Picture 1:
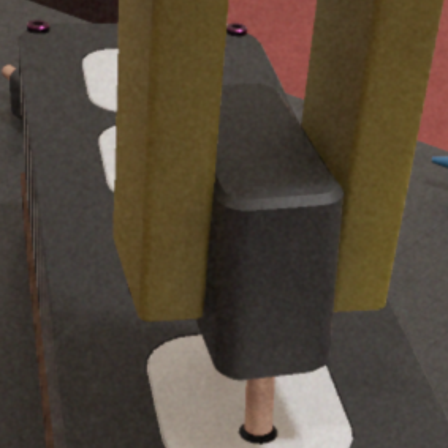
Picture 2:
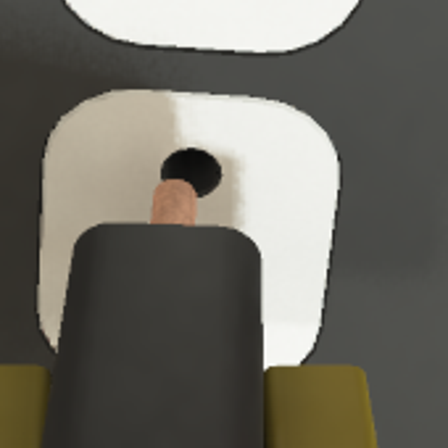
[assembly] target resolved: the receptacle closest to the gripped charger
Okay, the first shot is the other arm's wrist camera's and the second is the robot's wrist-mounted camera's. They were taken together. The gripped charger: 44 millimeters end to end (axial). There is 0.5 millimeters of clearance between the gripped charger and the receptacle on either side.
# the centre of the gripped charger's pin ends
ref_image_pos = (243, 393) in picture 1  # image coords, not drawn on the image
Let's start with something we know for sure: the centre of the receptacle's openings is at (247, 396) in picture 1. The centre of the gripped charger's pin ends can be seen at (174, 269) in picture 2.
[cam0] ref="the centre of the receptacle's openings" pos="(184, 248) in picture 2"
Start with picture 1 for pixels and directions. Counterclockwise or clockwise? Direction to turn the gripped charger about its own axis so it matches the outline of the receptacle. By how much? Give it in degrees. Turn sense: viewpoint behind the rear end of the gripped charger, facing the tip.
3° clockwise

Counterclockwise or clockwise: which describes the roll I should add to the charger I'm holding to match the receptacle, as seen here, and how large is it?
Clockwise, 3°.

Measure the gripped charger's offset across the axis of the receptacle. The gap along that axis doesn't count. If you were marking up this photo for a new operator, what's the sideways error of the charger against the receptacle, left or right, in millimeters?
Left, 1 mm

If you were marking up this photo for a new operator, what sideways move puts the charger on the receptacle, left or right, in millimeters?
Right, 1 mm

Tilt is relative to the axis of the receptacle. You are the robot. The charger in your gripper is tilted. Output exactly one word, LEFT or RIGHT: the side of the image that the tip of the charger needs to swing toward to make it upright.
LEFT

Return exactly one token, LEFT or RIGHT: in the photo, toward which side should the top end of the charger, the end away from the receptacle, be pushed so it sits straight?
RIGHT

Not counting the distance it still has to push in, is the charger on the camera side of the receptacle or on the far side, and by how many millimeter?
On the camera side, 2 mm.

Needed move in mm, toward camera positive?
-2 mm

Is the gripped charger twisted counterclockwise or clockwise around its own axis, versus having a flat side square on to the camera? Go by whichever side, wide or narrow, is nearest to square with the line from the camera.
counterclockwise
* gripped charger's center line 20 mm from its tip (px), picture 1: (247, 287)
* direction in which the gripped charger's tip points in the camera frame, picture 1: [-0.08, 0.77, 0.63]
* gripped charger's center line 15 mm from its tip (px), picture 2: (167, 373)
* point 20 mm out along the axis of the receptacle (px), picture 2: (182, 389)
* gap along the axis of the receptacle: 2 mm
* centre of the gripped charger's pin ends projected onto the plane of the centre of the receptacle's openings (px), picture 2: (174, 258)
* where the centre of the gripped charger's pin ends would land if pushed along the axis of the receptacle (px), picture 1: (243, 402)
